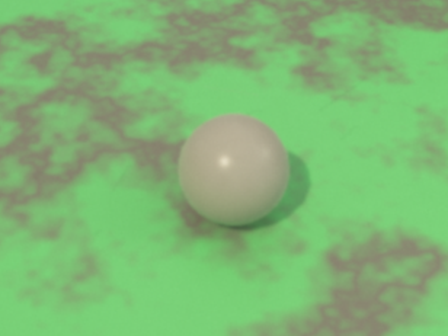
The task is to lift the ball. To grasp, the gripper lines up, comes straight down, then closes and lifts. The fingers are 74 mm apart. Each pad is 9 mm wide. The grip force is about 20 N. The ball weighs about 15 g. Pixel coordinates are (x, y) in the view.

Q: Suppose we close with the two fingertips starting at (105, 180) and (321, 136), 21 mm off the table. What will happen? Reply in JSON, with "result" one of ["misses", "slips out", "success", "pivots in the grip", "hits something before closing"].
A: {"result": "success"}
